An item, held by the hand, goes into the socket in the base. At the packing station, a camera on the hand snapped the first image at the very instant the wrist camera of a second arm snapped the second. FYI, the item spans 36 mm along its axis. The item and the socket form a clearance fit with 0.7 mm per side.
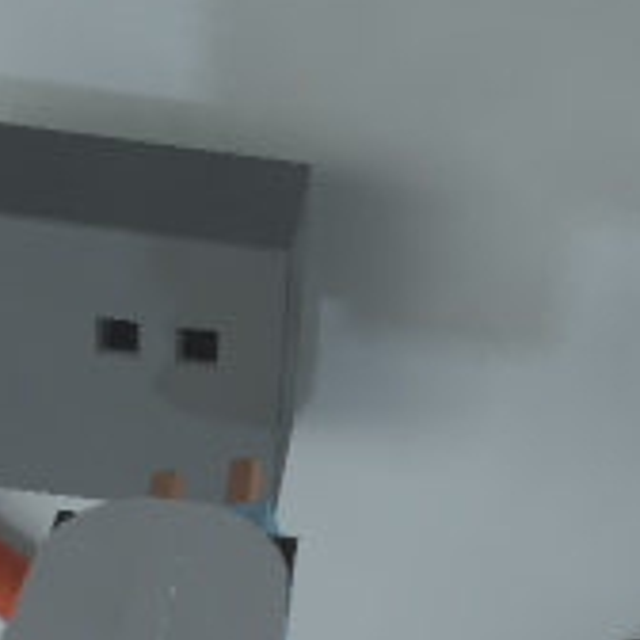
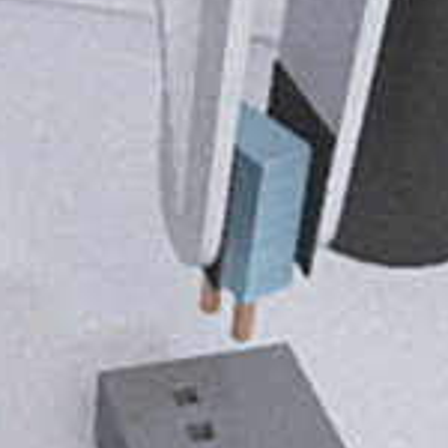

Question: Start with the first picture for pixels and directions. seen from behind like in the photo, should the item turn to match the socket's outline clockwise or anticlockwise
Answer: clockwise
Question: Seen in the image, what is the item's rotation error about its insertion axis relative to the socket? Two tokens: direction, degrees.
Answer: anticlockwise 18
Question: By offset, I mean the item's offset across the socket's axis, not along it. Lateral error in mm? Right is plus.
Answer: 7.9 mm
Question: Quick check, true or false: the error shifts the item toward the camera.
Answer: False
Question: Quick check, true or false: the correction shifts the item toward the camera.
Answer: True
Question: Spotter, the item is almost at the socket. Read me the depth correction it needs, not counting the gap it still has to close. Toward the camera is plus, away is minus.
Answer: +5.0 mm
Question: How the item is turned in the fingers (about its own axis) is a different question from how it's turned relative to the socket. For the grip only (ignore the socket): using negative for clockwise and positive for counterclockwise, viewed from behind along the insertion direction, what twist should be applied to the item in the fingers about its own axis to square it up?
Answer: -18°
